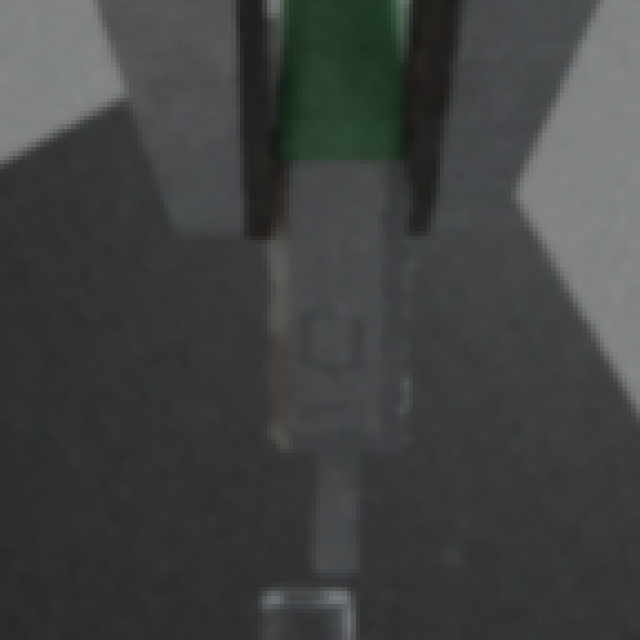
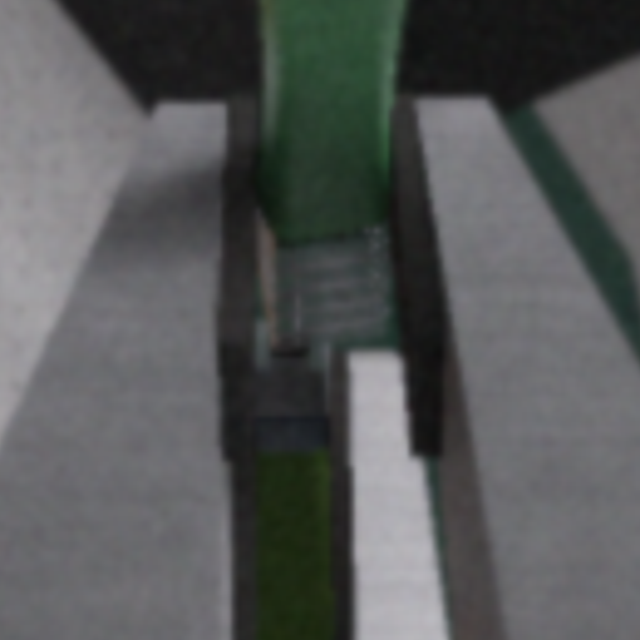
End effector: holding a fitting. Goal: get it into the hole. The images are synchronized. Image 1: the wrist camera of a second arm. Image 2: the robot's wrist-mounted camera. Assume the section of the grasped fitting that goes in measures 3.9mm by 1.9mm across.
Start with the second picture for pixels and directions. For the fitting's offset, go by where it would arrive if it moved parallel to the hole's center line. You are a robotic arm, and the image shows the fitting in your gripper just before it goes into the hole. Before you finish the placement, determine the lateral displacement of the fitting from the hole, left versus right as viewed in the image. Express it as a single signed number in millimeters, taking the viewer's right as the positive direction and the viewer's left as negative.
+3 mm
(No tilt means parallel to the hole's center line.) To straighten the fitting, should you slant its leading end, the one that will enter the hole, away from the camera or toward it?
toward
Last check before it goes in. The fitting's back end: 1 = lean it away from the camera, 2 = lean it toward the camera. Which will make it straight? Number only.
1
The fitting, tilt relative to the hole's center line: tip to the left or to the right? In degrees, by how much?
0.7 deg left
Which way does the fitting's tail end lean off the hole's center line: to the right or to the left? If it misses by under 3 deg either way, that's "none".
none
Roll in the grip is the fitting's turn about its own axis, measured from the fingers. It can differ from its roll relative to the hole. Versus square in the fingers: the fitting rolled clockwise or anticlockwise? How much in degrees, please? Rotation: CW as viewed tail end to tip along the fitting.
Hard to tell from this view: somewhere between 15.0 deg clockwise and 16.0 deg anticlockwise. I'd look again from closer, or from another side.
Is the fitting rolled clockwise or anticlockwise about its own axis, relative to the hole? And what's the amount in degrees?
Hard to tell from this view: somewhere between 14.0 deg clockwise and 17.0 deg anticlockwise. A closer look or another angle would help.
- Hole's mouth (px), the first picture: (305, 598)
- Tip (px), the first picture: (336, 572)
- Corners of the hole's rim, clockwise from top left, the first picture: (282, 596), (329, 595), (329, 600), (282, 601)
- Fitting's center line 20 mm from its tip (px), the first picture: (337, 337)
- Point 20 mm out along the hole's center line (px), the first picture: (302, 365)
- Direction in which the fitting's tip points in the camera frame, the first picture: [0.01, 0.94, 0.35]
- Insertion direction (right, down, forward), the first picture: [0.03, 0.95, 0.32]
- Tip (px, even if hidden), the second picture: (317, 336)
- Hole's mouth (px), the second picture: (289, 345)
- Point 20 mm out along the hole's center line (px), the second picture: (287, 261)
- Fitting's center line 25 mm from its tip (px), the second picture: (321, 234)
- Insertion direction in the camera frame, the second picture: [0.06, 0.47, 0.88]
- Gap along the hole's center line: 2 mm
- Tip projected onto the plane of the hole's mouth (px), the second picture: (317, 344)
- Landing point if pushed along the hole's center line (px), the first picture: (336, 597)
